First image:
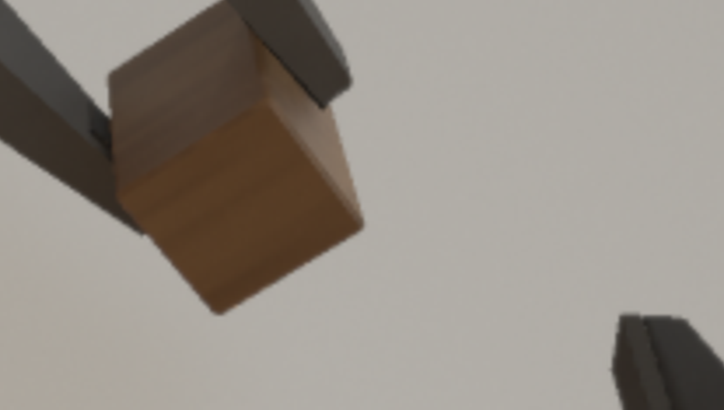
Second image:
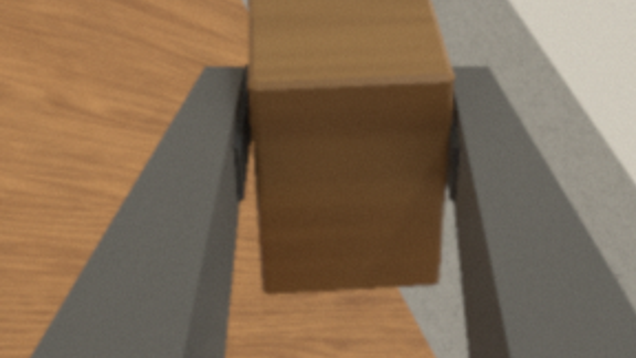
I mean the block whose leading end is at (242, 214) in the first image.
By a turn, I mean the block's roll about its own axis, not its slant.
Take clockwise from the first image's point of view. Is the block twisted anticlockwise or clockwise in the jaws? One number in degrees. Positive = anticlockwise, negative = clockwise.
-5
